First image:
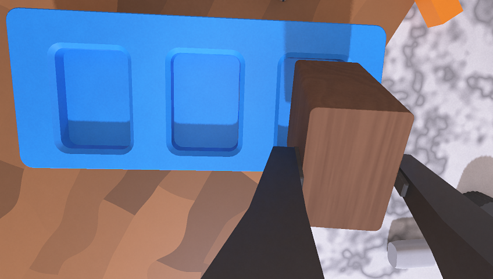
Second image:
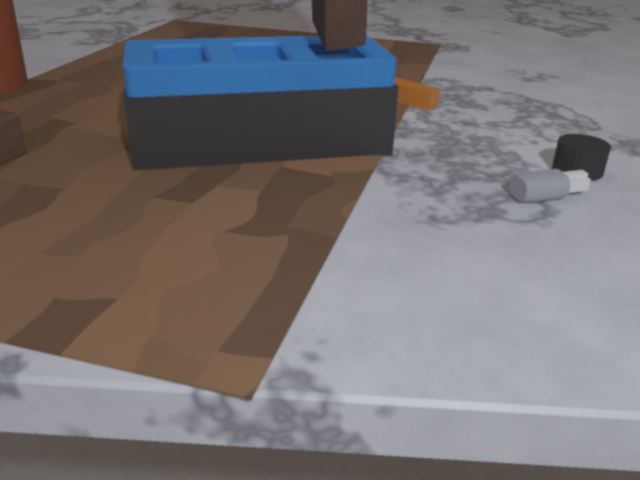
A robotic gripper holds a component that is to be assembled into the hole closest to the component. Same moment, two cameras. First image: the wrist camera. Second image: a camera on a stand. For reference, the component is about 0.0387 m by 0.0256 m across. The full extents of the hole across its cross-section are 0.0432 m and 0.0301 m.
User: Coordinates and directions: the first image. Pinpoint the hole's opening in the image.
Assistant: [313, 107]
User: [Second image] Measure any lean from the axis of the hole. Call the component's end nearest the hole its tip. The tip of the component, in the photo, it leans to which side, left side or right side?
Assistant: right
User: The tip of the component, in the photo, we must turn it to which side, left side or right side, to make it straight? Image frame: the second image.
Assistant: left
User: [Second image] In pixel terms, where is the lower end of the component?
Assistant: [338, 32]
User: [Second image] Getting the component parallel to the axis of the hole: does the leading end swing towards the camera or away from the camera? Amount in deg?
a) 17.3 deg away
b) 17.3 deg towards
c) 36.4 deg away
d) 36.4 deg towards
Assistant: b
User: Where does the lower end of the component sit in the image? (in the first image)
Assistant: [321, 107]
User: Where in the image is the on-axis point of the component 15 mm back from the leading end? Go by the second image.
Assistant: [338, 9]
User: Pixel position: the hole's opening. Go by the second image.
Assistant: [336, 48]
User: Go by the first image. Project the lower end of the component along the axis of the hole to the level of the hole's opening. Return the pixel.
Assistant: [314, 105]
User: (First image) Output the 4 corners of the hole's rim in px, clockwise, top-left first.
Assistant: [282, 56], [350, 59], [341, 154], [277, 153]
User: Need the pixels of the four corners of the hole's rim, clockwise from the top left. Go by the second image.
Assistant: [306, 41], [350, 40], [370, 56], [321, 58]
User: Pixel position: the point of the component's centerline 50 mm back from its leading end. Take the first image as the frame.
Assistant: [348, 175]
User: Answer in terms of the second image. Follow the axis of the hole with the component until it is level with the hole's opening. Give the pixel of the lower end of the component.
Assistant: [337, 48]
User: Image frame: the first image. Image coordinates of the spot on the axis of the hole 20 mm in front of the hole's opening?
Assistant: [326, 112]
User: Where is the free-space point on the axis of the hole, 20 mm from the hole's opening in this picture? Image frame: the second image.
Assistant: [338, 15]
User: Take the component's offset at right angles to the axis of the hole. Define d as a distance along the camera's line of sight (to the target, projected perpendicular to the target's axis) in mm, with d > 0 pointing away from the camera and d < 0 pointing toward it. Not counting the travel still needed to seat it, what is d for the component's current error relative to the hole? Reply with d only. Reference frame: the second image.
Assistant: 1.3
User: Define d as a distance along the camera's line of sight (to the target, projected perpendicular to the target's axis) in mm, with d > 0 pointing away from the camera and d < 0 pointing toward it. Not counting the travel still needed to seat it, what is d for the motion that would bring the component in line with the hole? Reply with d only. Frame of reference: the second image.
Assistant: -1.3
